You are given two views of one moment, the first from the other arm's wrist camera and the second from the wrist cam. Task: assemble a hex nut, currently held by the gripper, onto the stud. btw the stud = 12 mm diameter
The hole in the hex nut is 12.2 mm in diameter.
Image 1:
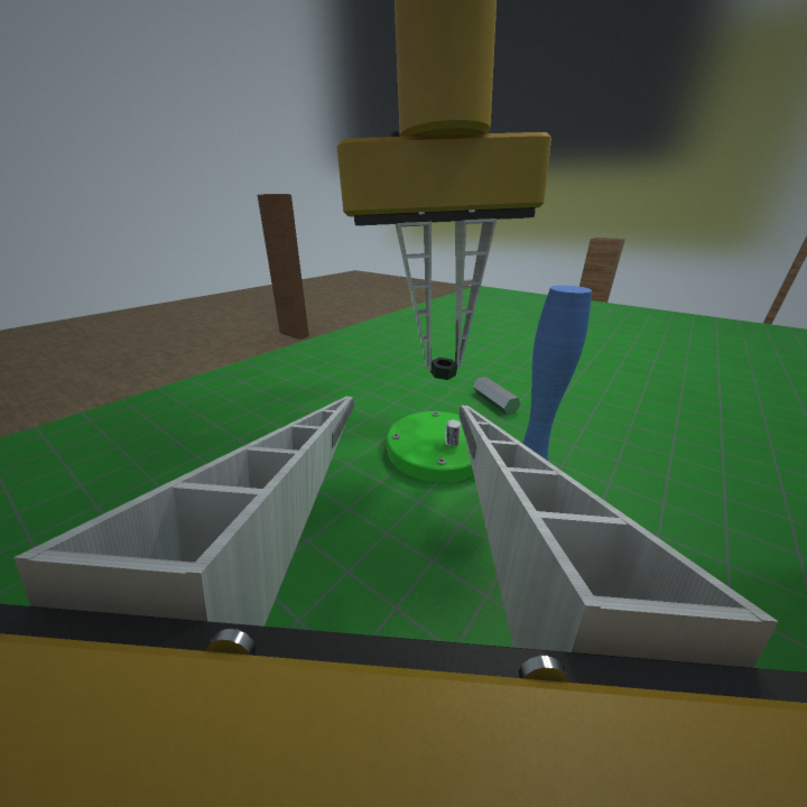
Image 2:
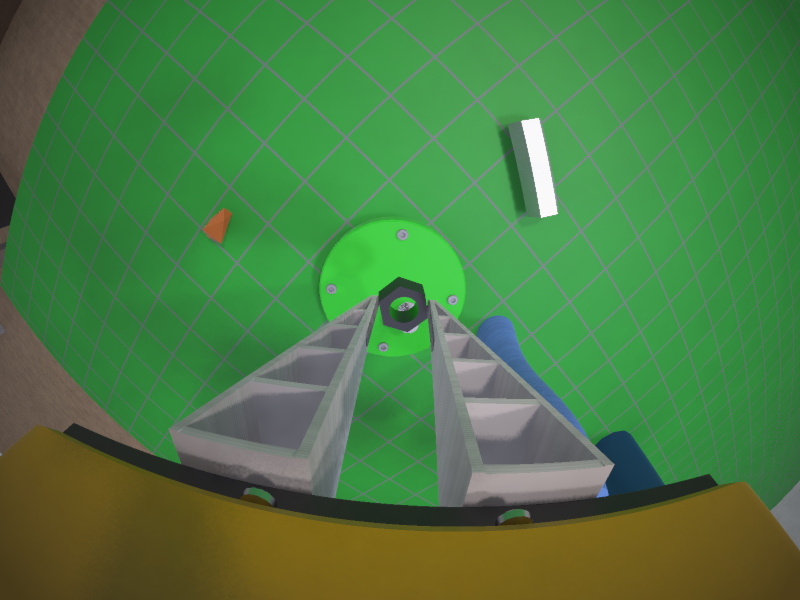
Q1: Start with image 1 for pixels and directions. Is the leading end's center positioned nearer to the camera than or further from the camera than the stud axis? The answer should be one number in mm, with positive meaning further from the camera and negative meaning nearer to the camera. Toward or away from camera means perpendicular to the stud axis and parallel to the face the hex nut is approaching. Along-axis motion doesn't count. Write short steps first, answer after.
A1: Image 1: leading end at [442, 373], stud at [453, 423]
Image 2: leading end at [402, 299], stud at [408, 324]
Let g be the gap along the axis, d the offset away from image 1's camera, and s the offset to the right in image 1
s ≈ -12.0 mm
In image 1 it looks 40.4 mm out along the axis: 0.85 g + 0.52 d + 0.01 s = 40.4
In image 2 it looks -11.3 mm out along the axis: 0.44 g - 0.84 d + 0.32 s = -11.3
Solving: g = 32.0 mm, d = 25.6 mm
So: 25.6
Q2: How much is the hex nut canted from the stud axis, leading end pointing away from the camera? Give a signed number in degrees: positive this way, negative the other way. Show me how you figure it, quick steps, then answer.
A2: If it were straight, the hex nut would be seen about 66° from end-on
It's seen about 62° from end-on
Its tail end leans 66 - 62 = 4° nearer to the camera, so its leading end points further from the camera
So: 4
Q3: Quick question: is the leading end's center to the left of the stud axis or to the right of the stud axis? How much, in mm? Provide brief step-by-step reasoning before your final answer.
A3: Leading end at [442, 373], stud at [453, 423]
Gap along the axis ≈ 31.7 mm
Pushed straight on, it lands at [440, 406]
Its miss has a component of 14.3 px to the left
Scale that way ≈ 1.19 px/mm
Offset = 14.3 / 1.19 = 12.0 mm
So: left, 12.0 mm
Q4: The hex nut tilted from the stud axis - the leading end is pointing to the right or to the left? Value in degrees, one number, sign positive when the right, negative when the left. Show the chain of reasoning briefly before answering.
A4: Leading end at [442, 373]
10 mm back along its center line: [444, 363]
If it were straight, that would be at [443, 362]
The difference has a component of 0.9 px to the right
At about 1.22 px/mm, that's 0.9 / 1.22 = 0.7 mm
Its tail end leans asin(0.7 / 10) = 4° that way, so its leading end points to the left
So: -4
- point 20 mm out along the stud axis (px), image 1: [455, 401]
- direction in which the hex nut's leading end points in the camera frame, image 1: [-0.07, 0.83, 0.55]
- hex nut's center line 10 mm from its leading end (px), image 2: [403, 310]
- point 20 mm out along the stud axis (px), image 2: [409, 342]
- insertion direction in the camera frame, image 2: [-0.01, -0.38, 0.93]
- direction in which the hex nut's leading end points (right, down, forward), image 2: [-0.06, -0.46, 0.89]
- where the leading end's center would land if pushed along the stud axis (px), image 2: [401, 276]
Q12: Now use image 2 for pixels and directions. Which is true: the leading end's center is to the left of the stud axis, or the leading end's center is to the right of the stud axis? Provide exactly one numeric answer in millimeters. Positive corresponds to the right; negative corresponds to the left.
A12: -2.5
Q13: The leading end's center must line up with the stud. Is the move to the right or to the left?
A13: right
